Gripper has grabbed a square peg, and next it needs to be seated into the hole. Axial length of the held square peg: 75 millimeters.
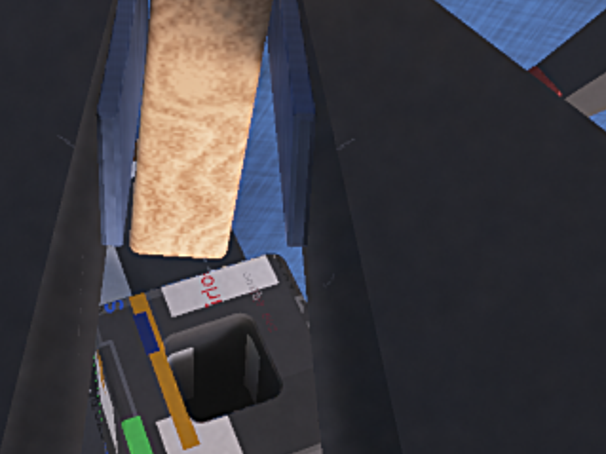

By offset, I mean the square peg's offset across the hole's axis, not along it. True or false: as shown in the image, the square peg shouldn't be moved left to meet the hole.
True
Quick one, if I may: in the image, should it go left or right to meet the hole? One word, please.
right
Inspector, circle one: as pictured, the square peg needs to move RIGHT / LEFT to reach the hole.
Right
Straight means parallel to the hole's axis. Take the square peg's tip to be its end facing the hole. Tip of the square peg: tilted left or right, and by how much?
Left by 5.4°
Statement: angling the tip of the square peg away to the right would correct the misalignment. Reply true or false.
true
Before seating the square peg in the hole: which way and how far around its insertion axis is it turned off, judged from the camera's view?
clockwise 20.5°
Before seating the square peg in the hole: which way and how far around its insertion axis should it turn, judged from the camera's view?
counterclockwise 20.5°
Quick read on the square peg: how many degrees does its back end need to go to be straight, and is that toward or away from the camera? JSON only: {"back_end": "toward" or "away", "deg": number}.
{"back_end": "toward", "deg": 1.5}
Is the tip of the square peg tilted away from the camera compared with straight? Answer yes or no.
no
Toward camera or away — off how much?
7.9 mm away from the camera.
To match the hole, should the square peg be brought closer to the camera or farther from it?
Closer
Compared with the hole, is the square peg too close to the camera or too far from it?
Too far
